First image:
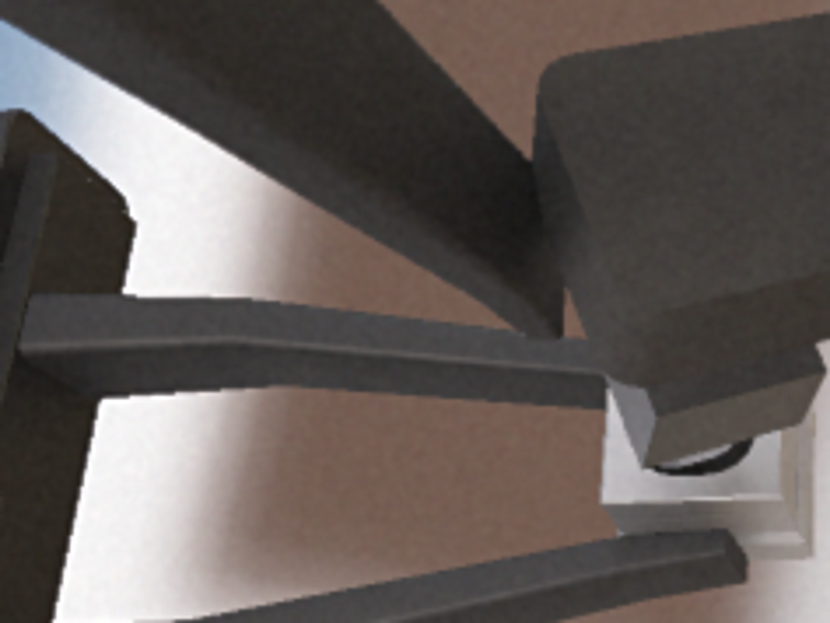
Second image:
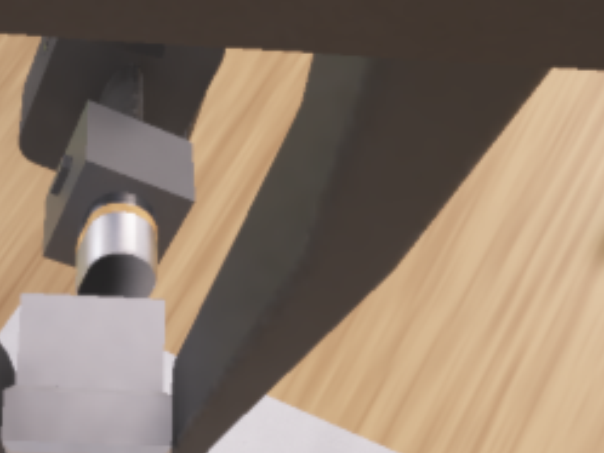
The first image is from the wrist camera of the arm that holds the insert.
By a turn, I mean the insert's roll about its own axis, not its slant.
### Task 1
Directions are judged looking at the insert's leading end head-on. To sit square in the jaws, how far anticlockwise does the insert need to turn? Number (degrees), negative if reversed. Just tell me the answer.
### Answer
23

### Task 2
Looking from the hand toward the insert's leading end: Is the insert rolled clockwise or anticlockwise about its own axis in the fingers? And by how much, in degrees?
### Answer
anticlockwise, 23°

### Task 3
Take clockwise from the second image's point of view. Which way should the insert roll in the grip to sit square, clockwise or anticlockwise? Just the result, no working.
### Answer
anticlockwise

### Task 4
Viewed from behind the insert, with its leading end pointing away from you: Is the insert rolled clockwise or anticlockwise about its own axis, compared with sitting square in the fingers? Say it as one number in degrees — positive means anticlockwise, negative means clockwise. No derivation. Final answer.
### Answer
23

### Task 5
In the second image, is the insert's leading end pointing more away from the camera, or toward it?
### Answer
toward
